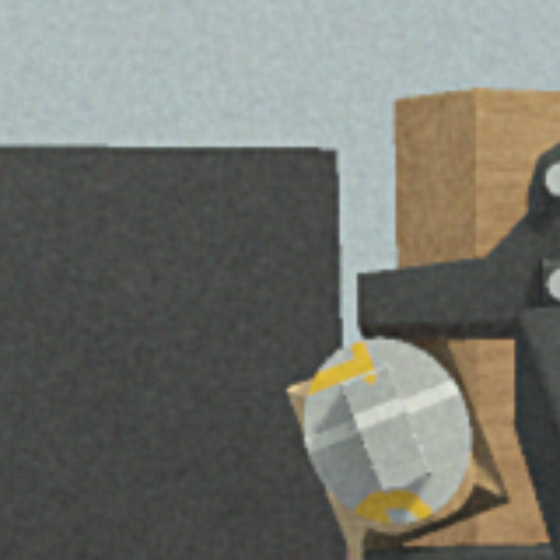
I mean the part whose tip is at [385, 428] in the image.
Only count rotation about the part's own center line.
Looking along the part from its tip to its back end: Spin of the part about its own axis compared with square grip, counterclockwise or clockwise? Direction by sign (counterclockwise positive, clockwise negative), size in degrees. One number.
20.4
